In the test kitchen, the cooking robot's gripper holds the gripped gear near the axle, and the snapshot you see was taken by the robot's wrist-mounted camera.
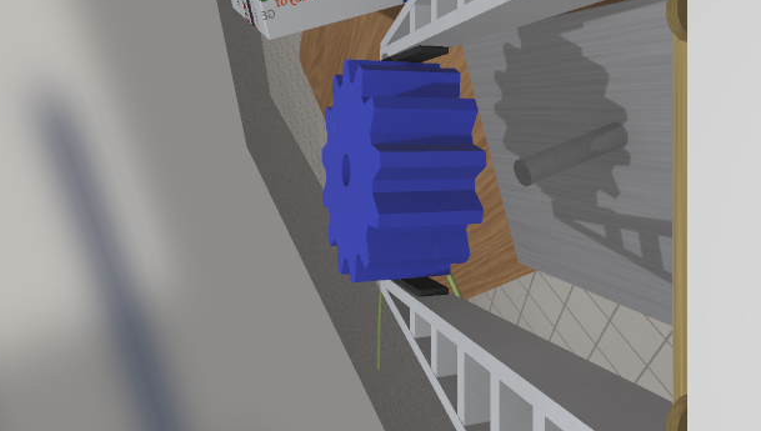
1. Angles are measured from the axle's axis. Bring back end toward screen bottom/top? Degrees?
Toward screen bottom, 18°

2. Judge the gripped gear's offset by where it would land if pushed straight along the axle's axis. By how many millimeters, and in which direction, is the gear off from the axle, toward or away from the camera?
2.1 mm toward the camera

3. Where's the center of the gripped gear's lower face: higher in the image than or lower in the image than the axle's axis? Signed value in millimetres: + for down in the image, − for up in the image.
-9.0
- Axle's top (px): [522, 173]
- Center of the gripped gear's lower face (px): [437, 168]
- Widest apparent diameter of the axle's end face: 29 px
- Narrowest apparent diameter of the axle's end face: 14 px
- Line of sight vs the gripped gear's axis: 67°
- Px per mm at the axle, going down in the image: 3.8

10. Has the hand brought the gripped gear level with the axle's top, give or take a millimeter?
No
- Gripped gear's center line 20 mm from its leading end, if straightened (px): [365, 195]
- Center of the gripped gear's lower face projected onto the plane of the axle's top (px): [512, 140]
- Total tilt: 18°
